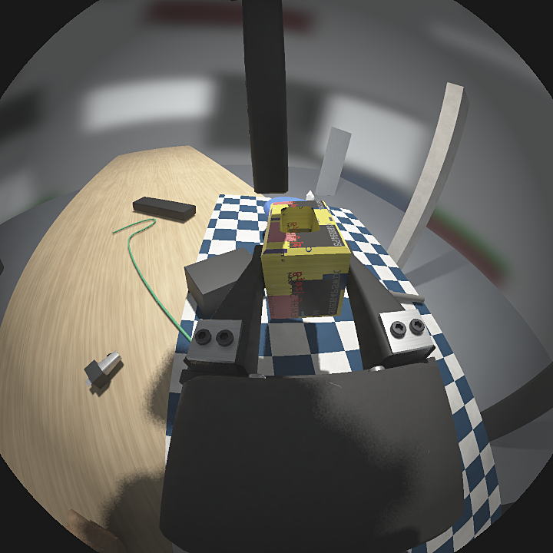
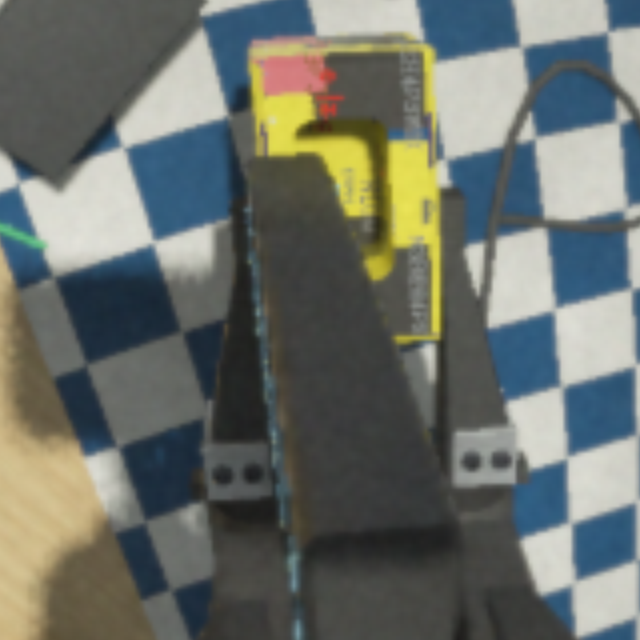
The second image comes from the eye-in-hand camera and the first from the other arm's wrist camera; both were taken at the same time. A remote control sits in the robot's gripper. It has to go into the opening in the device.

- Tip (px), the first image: [272, 184]
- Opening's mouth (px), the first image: [298, 217]
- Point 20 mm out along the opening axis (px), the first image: [296, 184]
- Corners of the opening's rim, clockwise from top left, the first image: [280, 207], [312, 206], [321, 231], [279, 233]
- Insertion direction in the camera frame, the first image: [0.08, 0.78, 0.62]
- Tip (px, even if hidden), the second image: [290, 229]
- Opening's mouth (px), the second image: [345, 201]
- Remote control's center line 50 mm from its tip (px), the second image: [313, 328]
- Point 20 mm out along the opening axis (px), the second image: [351, 224]
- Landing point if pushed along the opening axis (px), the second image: [288, 205]
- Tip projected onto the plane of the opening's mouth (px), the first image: [276, 218]
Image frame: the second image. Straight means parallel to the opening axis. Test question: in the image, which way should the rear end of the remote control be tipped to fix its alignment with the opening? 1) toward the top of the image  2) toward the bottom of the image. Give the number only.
1
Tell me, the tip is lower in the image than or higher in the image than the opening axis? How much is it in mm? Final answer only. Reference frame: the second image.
Lower, 1 mm
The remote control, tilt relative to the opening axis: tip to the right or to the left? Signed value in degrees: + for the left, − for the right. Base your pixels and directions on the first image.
2.9
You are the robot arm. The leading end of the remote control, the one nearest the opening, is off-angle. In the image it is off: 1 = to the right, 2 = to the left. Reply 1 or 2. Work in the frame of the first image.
2
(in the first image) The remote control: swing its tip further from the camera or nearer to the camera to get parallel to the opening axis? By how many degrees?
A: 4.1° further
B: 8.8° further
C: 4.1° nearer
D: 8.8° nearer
C
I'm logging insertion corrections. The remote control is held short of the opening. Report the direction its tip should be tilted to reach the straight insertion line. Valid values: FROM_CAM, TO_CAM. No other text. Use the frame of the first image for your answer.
TO_CAM
